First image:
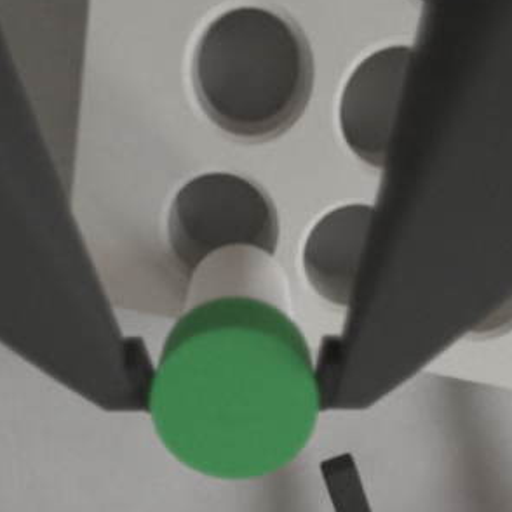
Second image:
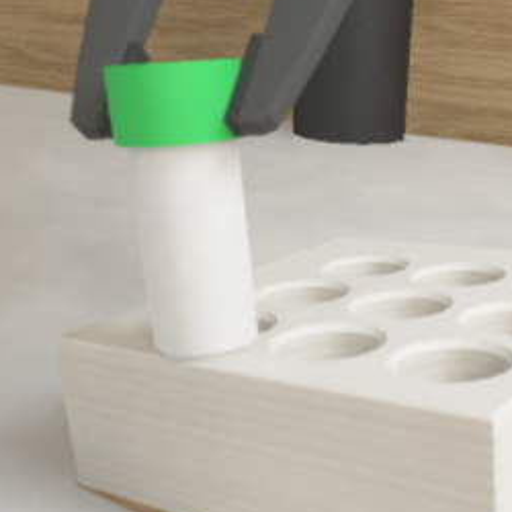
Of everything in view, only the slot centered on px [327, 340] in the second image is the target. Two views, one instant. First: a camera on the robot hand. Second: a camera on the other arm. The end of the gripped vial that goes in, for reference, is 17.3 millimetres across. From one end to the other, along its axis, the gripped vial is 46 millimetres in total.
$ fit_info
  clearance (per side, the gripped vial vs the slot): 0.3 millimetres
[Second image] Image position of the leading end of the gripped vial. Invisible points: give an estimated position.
(207, 344)
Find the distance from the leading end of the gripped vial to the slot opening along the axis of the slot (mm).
0.1 mm
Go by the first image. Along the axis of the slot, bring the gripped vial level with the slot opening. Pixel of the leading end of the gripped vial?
(239, 291)
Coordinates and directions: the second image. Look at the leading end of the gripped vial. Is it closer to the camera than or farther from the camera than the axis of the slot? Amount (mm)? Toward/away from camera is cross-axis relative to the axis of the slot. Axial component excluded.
farther, 4.6 mm
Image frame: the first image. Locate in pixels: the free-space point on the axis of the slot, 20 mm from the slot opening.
(370, 295)
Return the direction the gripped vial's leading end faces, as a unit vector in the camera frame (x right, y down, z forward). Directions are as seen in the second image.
[0.06, 0.95, 0.30]
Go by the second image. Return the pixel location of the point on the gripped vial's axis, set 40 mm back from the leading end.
(177, 104)
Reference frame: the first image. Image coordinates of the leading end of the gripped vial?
(239, 292)
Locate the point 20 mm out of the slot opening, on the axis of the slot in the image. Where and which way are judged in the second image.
(318, 224)
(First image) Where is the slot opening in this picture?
(354, 258)
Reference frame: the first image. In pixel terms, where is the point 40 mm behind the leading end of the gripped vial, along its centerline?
(235, 386)
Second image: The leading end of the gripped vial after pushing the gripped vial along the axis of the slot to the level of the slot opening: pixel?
(207, 344)
